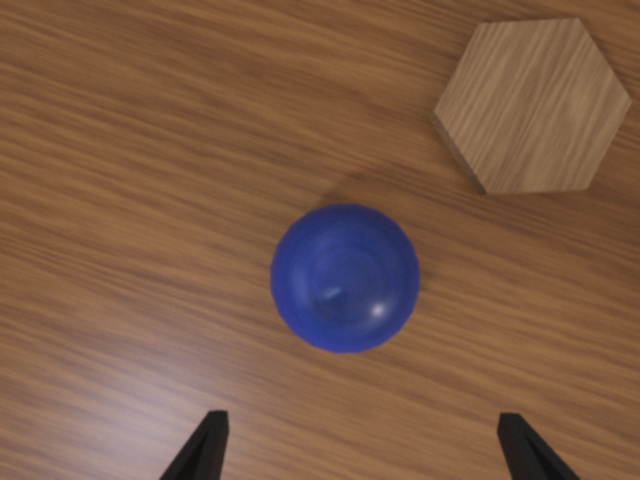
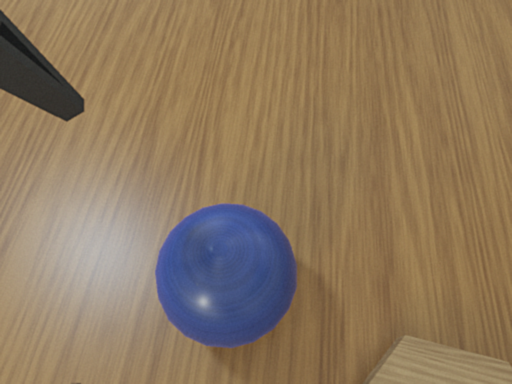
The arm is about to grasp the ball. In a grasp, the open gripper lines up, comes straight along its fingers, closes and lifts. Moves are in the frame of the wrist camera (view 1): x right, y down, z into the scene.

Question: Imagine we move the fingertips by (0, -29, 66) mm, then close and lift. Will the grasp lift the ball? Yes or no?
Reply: Yes
